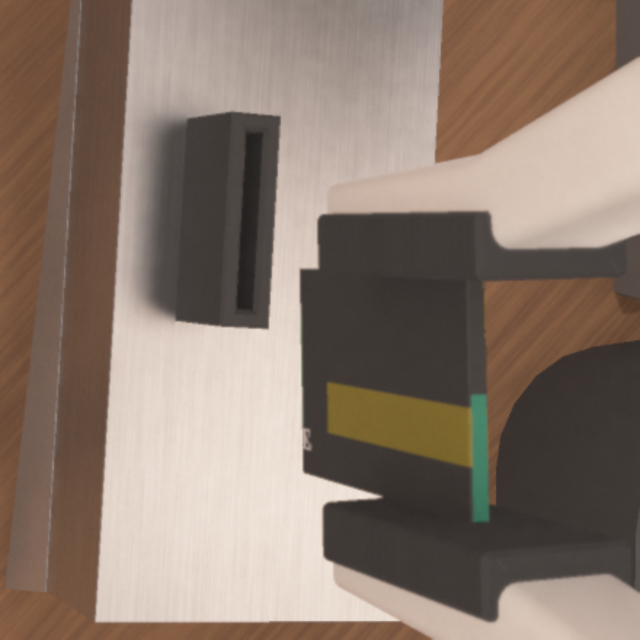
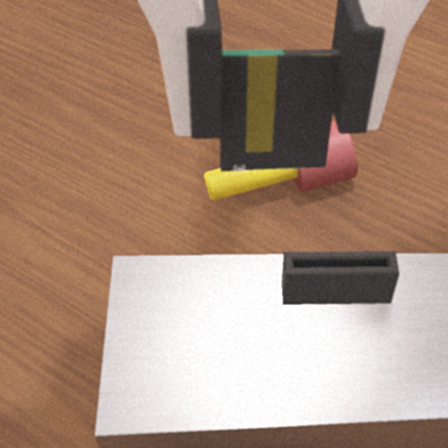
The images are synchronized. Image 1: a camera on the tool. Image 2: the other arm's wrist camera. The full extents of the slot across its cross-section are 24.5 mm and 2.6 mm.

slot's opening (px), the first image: [251, 220]
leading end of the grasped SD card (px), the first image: [308, 370]
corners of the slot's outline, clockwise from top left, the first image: [248, 130], [265, 132], [255, 310], [238, 309]
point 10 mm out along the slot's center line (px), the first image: [289, 220]
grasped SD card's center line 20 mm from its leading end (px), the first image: [407, 387]
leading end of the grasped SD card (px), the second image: [273, 167]
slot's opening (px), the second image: [341, 261]
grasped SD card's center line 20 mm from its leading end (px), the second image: [277, 99]
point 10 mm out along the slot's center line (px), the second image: [346, 237]
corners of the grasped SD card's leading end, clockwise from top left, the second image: [219, 166], [324, 161], [325, 167], [220, 172]
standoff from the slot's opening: 27.5 mm
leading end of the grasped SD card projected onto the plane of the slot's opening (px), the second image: [268, 242]
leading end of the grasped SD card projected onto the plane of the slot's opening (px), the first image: [200, 352]

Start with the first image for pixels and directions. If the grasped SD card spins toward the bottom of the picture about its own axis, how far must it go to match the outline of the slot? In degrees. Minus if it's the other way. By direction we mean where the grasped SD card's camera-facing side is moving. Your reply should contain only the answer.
-5

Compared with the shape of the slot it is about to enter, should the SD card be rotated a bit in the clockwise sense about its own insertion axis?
Yes

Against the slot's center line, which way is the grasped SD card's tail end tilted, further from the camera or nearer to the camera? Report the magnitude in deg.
1° nearer

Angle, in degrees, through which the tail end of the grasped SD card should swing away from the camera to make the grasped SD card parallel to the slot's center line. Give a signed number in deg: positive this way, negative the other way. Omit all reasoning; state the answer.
1

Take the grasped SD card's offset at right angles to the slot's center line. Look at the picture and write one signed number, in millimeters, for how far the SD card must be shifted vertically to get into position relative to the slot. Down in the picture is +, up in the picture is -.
-18.3 mm

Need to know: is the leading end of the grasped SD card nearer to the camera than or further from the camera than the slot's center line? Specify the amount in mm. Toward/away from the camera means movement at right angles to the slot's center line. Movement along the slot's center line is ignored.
6.3 mm nearer

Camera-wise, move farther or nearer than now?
Farther
